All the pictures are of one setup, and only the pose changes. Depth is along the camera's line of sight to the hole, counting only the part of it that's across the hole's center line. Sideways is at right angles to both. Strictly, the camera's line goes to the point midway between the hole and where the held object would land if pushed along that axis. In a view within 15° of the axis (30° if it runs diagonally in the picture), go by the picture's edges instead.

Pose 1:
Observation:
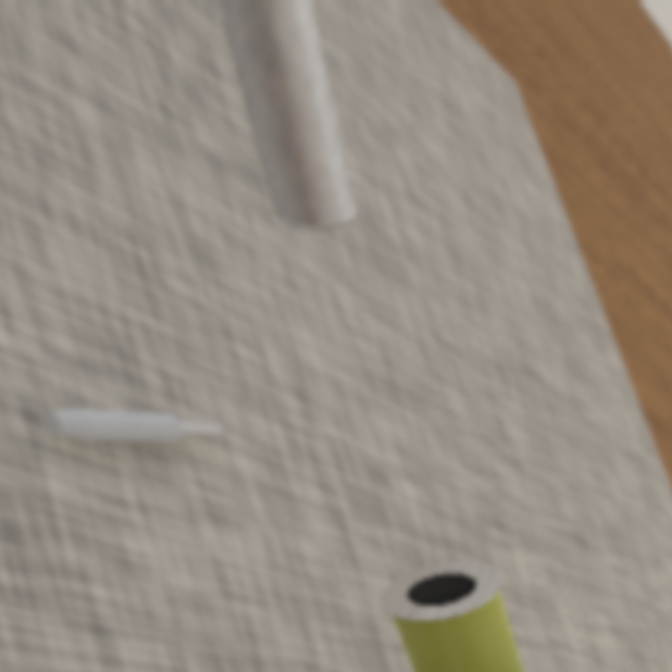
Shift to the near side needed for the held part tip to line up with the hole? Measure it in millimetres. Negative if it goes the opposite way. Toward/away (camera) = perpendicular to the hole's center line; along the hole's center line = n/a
-1.5

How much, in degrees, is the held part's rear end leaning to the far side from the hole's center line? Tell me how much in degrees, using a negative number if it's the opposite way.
-9
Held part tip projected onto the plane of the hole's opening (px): (447, 600)
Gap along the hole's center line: 23.8 mm

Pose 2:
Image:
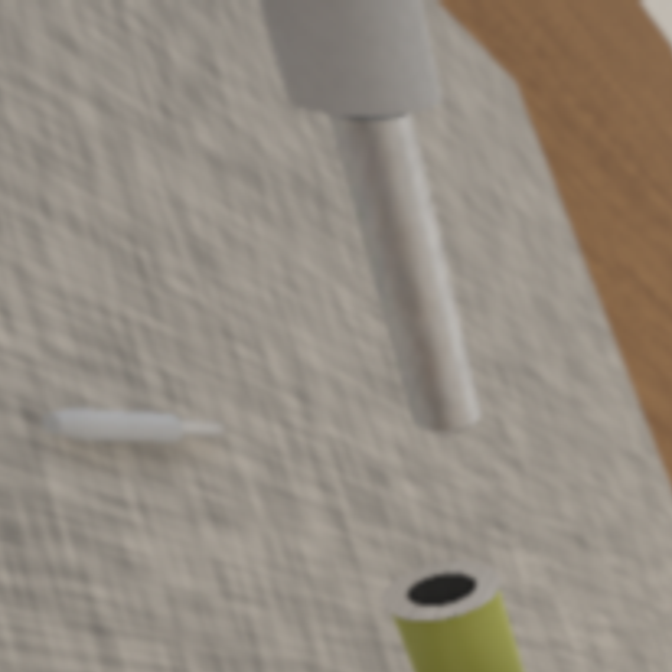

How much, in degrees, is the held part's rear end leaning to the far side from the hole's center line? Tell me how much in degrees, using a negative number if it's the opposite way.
-4
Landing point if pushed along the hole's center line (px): (498, 585)
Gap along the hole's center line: 11.6 mm

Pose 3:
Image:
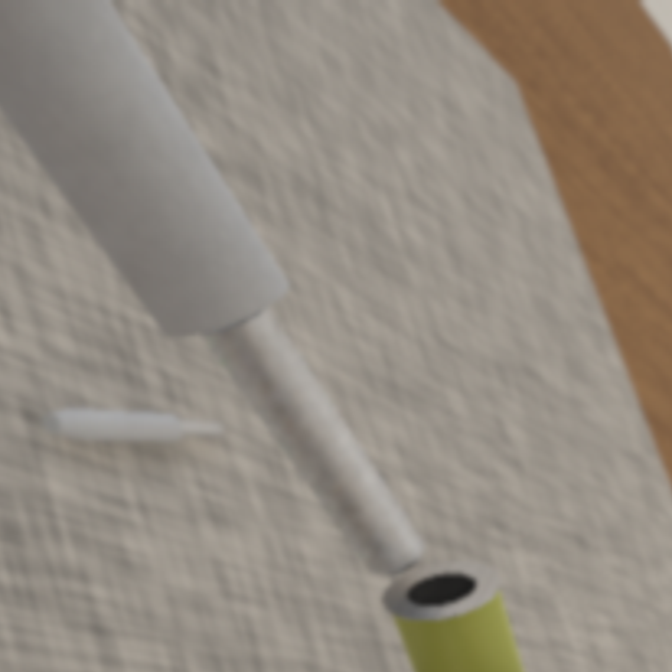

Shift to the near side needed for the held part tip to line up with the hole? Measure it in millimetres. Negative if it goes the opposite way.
2.6
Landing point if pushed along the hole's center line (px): (406, 579)
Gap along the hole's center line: 1.2 mm

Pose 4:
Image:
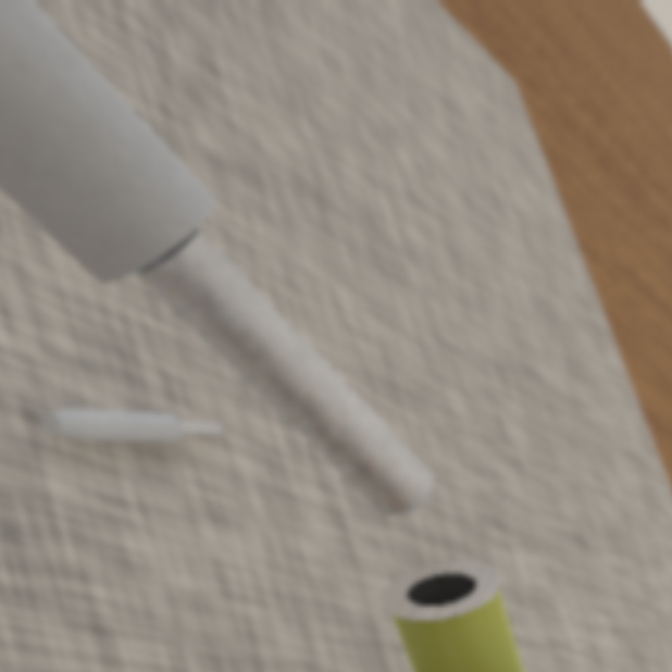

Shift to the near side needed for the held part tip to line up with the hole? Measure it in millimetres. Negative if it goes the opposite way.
-1.4
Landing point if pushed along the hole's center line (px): (448, 599)
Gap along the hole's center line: 7.3 mm

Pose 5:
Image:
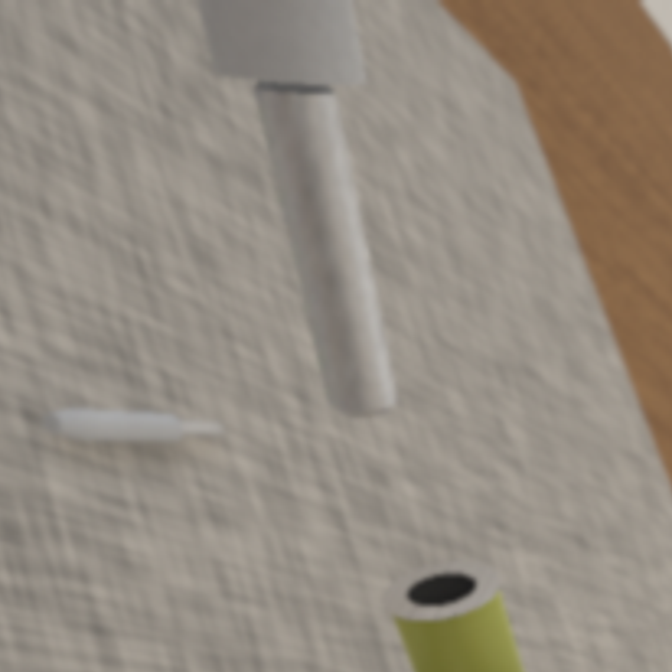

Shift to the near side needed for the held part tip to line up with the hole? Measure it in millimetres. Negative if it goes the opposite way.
2.8

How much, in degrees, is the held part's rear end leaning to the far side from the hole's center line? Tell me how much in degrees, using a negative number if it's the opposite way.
4
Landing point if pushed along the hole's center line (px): (423, 574)
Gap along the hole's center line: 11.8 mm
